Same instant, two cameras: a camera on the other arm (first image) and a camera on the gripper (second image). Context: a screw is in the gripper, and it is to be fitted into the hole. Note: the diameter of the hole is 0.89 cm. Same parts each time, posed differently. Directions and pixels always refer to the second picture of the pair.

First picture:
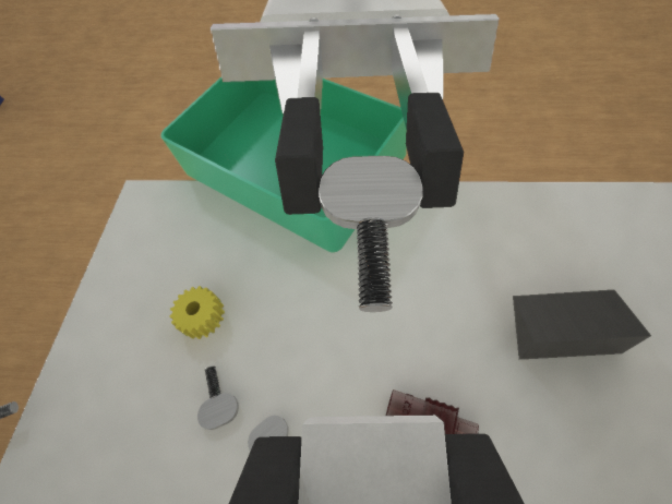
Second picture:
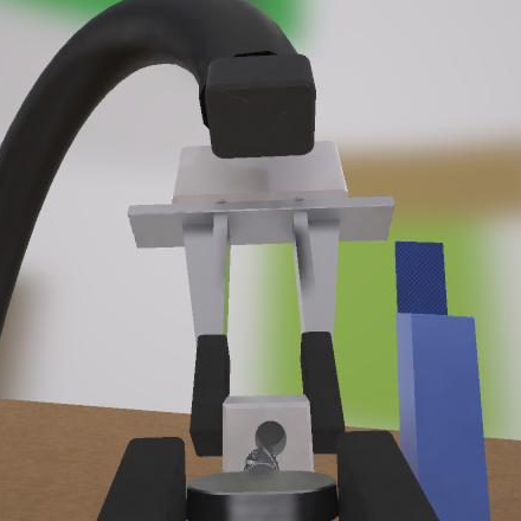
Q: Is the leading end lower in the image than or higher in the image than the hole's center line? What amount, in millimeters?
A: Lower, 1.9 mm
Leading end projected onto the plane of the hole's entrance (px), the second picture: [262, 446]
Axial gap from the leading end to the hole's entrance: 22.1 mm

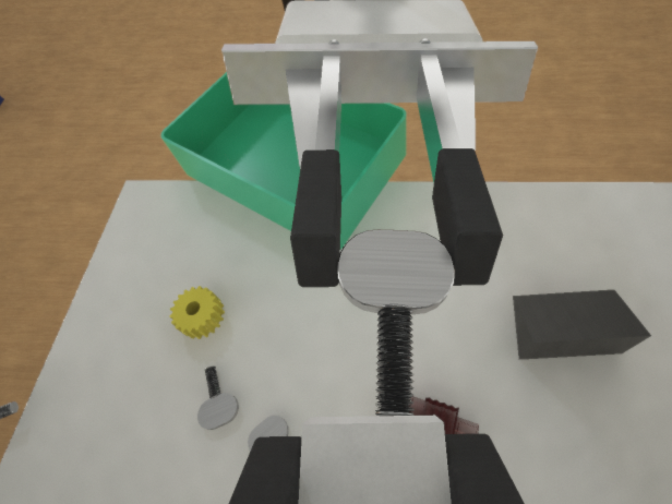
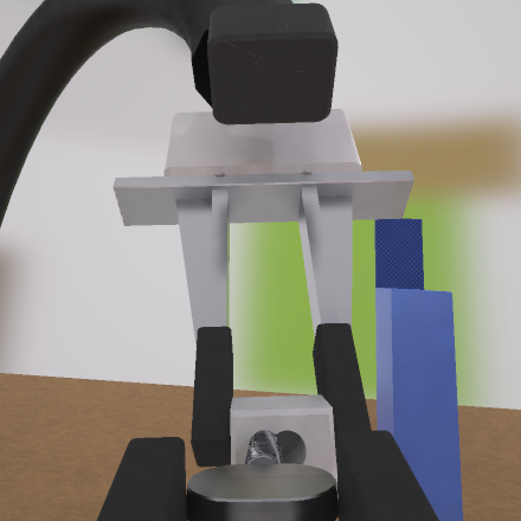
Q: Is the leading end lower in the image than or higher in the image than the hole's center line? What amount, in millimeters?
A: Higher, 0.8 mm
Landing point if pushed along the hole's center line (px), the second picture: [264, 447]
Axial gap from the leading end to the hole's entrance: 0.4 mm
